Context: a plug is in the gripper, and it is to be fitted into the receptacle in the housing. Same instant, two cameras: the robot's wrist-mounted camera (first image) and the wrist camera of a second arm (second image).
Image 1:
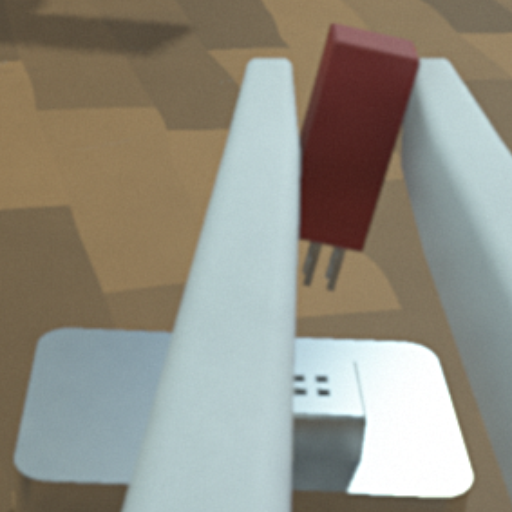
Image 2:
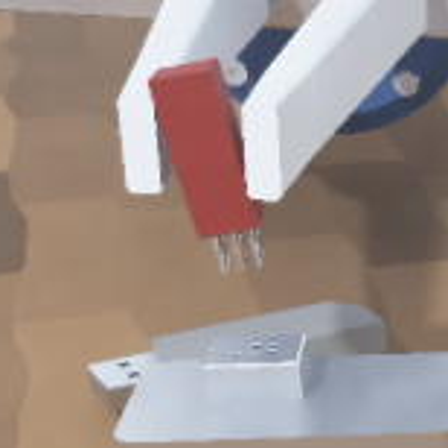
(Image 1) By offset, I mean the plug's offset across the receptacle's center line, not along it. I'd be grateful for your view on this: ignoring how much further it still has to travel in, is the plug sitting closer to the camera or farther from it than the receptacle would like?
farther
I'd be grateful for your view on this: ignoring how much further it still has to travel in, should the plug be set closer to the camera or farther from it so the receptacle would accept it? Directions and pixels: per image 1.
closer
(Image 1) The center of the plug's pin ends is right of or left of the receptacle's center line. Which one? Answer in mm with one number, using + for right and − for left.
-0.5
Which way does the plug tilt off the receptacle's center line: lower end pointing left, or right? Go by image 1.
Left
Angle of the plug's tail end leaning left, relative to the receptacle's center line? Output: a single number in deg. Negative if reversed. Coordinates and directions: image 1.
-9
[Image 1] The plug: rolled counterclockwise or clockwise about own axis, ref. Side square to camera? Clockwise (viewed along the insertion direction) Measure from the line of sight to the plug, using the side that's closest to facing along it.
Counterclockwise
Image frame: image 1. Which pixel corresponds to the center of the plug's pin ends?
[305, 278]
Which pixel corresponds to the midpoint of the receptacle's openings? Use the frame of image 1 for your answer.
[299, 384]
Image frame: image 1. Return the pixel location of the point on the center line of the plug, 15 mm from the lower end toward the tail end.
[343, 151]
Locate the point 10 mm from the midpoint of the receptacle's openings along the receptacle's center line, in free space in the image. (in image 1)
[307, 305]
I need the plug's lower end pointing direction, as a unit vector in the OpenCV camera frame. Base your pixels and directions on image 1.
[-0.23, 0.90, 0.38]
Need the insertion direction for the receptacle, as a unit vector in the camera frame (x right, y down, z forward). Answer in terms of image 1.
[-0.07, 0.91, 0.40]
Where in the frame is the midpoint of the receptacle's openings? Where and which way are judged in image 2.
[254, 349]
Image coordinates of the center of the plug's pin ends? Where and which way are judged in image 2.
[244, 266]
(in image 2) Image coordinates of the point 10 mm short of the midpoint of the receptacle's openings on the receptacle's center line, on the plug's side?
[245, 282]
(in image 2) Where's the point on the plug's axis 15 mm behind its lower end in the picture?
[211, 159]
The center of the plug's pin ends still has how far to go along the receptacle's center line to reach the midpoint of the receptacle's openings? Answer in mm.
12.7 mm
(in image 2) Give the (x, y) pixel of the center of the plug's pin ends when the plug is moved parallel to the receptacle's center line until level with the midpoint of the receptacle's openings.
[256, 351]
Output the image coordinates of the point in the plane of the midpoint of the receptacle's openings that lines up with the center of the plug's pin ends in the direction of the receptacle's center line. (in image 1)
[295, 379]
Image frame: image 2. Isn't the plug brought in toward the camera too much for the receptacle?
Yes
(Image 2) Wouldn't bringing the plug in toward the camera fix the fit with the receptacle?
No
